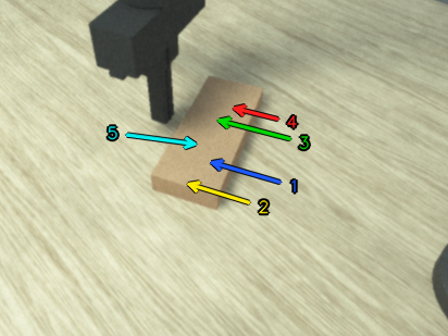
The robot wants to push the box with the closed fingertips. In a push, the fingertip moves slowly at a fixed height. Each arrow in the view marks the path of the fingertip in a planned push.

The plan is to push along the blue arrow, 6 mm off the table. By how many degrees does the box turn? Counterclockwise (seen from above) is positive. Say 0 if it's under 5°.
-19

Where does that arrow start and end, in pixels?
From (279, 182) to (212, 162)
